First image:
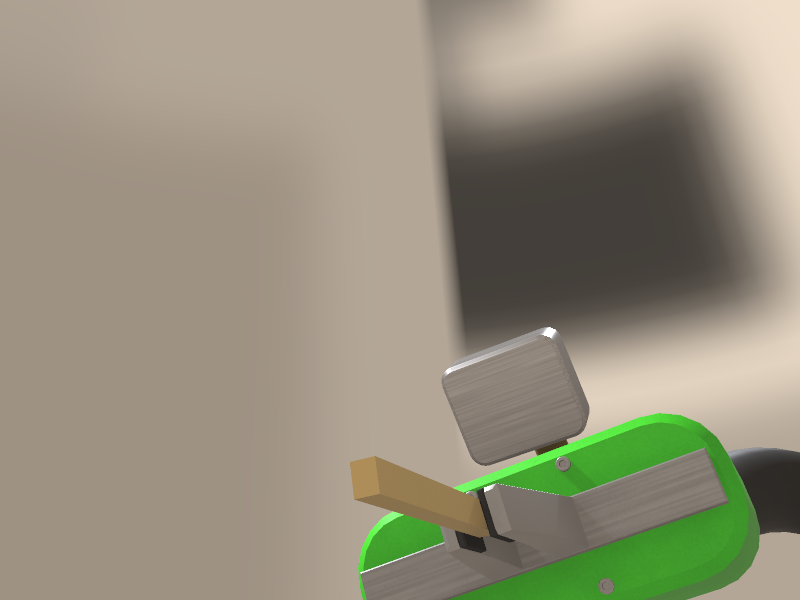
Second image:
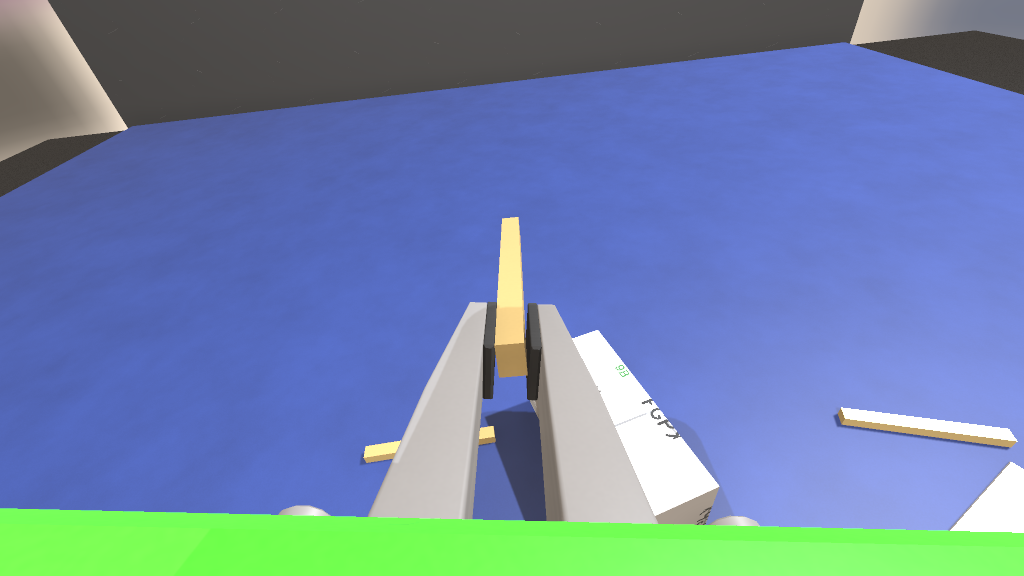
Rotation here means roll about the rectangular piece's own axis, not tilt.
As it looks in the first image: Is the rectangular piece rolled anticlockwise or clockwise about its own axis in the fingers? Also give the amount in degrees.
clockwise, 8°
